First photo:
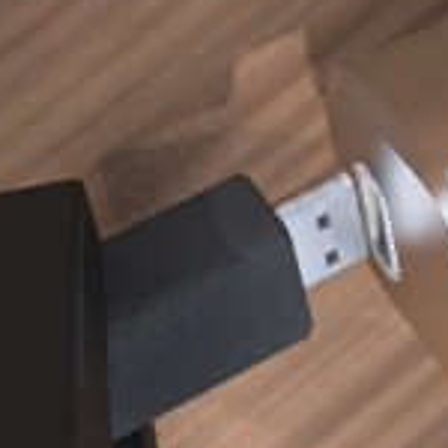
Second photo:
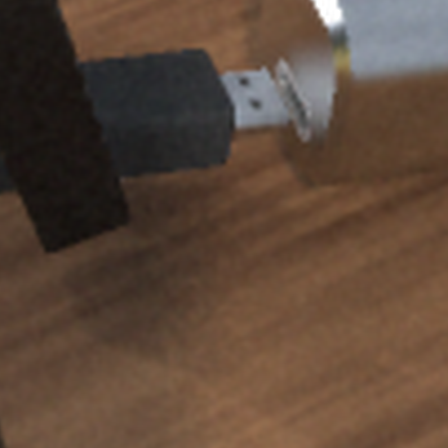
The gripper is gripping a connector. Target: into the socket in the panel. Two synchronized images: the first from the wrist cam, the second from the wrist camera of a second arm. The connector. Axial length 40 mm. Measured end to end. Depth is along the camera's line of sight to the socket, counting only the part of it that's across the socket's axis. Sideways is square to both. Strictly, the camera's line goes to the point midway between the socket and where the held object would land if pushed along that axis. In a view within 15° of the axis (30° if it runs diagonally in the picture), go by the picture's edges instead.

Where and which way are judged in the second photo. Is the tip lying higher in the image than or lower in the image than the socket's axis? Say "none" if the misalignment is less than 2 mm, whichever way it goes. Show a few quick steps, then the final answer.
Tip at (277, 98), socket at (293, 100)
Gap along the axis ≈ 1.3 mm
Pushed straight in, it lands at (289, 96)
Its miss has a component of 4.5 px toward the top of the picture
Scale that way ≈ 9.39 px/mm
Offset = 4.5 / 9.39 = 0.5 mm
Answer: none
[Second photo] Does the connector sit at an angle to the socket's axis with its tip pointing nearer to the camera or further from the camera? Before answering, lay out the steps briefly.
If it were straight, the connector would be seen about 71° from end-on
It's seen about 70° from end-on
Its back end leans 71 - 70 = 1° nearer to the camera, so its tip points further from the camera
Answer: Further
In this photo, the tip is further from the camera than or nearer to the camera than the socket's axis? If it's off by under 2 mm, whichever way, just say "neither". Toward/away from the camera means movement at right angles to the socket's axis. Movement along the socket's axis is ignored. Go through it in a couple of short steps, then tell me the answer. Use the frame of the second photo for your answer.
The second photo: tip at (277, 98), socket at (293, 100)
The first photo: tip at (355, 211), socket at (376, 221)
Let g be the gap along the axis, d the offset away from the second photo's camera, and s the offset downward in the second photo
s ≈ -0.5 mm
In the second photo it looks 1.7 mm out along the axis: 0.95 g + 0.33 d = 1.7
In the first photo it looks -1.3 mm across the axis (down is positive): -1.0 d - 0.04 s = -1.3
Solving: g = 1.3 mm, d = 1.3 mm
Answer: neither
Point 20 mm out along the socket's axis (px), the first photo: (148, 330)
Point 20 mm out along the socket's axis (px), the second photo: (114, 124)
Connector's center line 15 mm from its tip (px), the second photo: (144, 114)
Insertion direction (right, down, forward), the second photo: [0.96, -0.10, 0.25]
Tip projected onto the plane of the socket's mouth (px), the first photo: (370, 204)
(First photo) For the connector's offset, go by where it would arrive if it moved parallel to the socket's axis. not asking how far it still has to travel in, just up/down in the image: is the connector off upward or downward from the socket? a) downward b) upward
b
